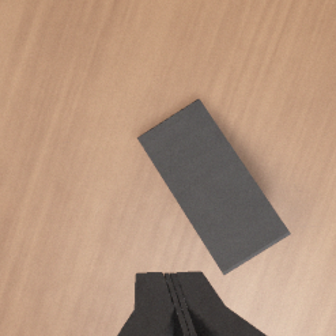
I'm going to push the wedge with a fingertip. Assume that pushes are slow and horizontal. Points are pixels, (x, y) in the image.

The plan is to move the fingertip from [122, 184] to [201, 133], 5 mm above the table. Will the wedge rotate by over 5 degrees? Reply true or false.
true
